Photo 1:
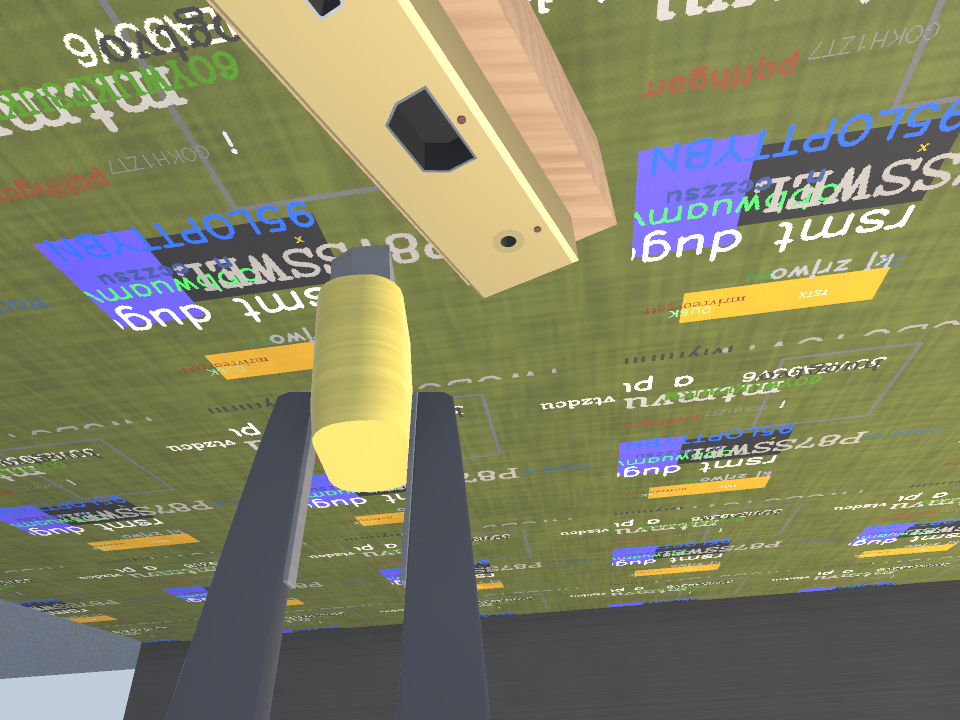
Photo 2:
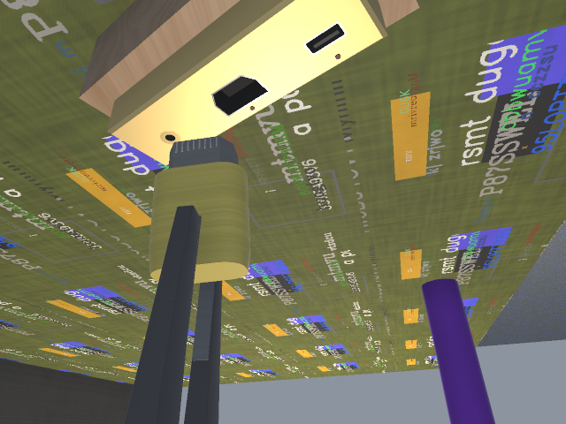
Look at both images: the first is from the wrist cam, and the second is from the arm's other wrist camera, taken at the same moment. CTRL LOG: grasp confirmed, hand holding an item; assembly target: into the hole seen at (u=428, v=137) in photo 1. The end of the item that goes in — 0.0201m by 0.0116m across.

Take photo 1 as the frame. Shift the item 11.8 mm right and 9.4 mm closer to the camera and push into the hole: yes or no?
No. Tilt the item's back end 3.1 deg left and 2.3 deg farther from the camera, pivoting on its leading end. Twist it 29.8 deg counterclockwise, as seen from its back end. Then make that move, and push it straight in.

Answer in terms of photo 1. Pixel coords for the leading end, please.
[366, 281]

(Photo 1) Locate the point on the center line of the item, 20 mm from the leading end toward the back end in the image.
[366, 360]

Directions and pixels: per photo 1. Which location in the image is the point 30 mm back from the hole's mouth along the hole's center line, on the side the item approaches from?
[427, 231]

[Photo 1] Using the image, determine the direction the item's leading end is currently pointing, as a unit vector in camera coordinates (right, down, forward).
[-0.10, -0.81, 0.58]

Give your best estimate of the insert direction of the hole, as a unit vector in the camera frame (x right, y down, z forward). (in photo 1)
[-0.04, -0.83, 0.56]

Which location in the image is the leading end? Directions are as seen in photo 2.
[202, 149]

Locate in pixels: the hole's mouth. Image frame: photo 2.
[237, 94]

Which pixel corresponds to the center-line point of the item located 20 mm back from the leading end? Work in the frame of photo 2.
[201, 206]

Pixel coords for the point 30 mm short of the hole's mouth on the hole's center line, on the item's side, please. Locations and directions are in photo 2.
[235, 156]

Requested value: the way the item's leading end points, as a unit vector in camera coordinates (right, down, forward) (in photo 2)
[-0.07, -0.89, 0.46]

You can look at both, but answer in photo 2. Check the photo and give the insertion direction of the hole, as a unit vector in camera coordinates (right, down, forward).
[-0.03, -0.86, 0.51]

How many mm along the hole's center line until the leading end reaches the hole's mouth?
36.1 mm

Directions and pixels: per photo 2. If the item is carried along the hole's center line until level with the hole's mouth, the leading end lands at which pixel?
[208, 70]

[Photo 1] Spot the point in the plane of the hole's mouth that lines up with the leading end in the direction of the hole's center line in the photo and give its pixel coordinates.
[375, 166]

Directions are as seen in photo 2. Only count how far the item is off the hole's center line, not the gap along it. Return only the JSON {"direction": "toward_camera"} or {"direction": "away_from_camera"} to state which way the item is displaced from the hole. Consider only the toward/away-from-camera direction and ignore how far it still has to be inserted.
{"direction": "toward_camera"}

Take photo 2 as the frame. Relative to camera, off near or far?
Near
